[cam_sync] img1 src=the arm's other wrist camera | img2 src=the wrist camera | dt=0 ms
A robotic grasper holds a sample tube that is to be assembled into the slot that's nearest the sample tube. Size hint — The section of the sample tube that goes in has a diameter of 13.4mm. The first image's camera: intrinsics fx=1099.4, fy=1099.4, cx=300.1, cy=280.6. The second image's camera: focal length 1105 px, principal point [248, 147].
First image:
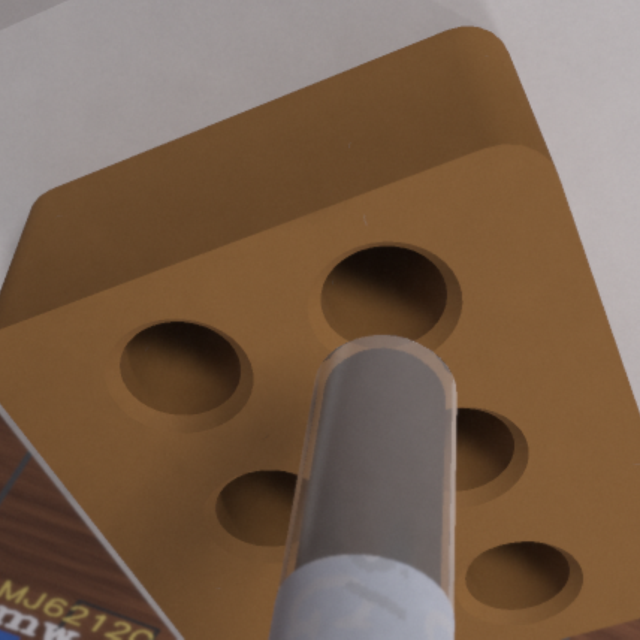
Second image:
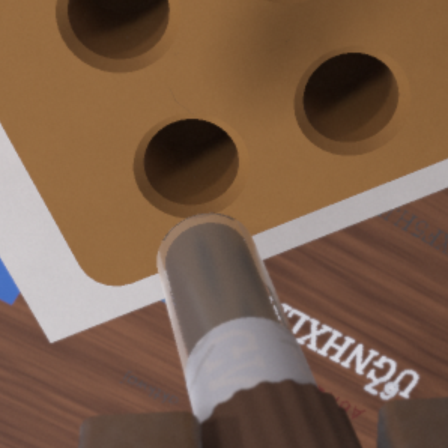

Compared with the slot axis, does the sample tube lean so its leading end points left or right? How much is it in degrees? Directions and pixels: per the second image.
8° left
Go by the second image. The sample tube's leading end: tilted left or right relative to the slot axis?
Left
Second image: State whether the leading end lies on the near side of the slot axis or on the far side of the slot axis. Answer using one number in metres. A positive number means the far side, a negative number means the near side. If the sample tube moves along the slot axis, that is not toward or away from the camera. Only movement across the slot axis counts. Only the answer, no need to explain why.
0.0044
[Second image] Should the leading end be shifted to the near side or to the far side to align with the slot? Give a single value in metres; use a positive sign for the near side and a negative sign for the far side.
0.0044
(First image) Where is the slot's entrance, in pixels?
[384, 306]
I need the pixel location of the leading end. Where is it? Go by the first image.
[385, 385]
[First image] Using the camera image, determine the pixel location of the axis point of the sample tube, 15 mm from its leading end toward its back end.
[374, 500]
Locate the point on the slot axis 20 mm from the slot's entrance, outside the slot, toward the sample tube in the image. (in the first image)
[399, 429]
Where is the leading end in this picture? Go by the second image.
[205, 254]
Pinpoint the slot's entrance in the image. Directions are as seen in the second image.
[191, 166]
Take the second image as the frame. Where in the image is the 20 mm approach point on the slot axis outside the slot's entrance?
[195, 231]
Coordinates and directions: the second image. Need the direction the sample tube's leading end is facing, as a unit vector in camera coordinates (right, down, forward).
[-0.20, -0.40, 0.90]
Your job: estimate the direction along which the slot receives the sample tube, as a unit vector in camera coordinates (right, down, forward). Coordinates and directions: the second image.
[-0.07, -0.41, 0.91]
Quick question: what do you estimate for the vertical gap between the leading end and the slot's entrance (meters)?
0.0185
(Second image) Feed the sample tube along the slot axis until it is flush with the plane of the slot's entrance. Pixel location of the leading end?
[201, 193]
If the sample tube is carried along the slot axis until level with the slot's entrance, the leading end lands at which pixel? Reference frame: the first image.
[373, 274]
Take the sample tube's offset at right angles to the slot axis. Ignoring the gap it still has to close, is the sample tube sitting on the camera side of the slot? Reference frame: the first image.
Yes
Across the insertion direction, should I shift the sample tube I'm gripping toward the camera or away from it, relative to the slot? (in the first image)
I should shift it away from the camera.
